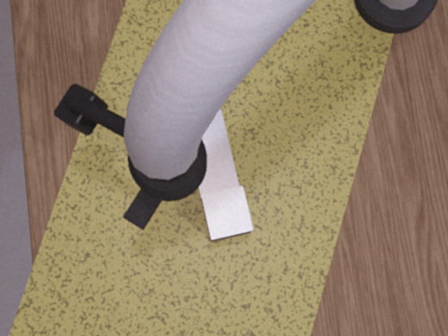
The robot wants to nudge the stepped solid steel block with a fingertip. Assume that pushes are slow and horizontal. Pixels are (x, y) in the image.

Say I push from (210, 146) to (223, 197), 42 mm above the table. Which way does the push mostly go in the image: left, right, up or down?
down

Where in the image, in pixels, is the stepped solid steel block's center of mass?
(221, 193)

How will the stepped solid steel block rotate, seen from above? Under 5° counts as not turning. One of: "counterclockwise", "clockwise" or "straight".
straight
